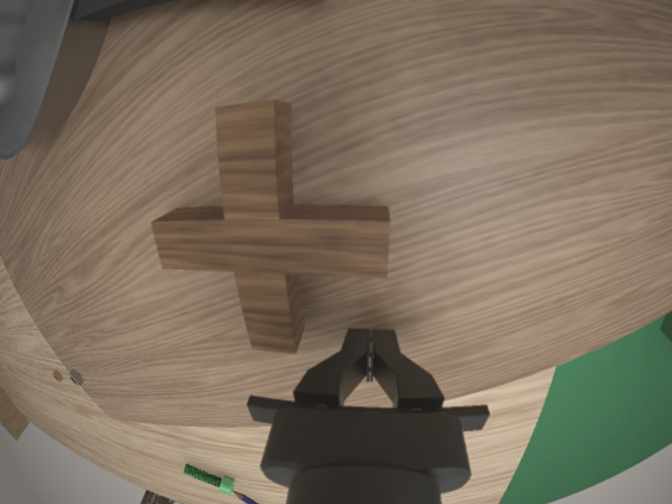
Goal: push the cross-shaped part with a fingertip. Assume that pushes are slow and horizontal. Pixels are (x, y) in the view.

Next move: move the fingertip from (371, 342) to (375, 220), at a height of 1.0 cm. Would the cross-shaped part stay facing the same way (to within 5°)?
No.
